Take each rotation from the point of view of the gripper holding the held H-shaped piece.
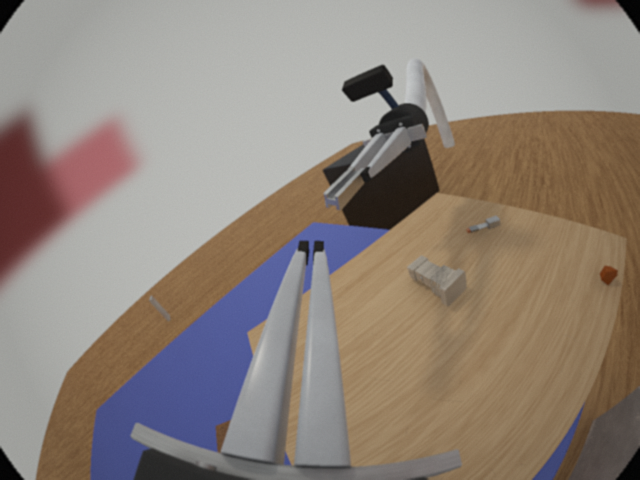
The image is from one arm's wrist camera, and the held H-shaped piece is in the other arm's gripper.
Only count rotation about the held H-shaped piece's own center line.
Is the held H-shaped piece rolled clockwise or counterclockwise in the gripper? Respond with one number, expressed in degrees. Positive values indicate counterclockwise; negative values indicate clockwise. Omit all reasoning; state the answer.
22
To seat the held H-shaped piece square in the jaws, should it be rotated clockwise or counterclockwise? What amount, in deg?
22° clockwise
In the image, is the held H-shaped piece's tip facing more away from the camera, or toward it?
toward
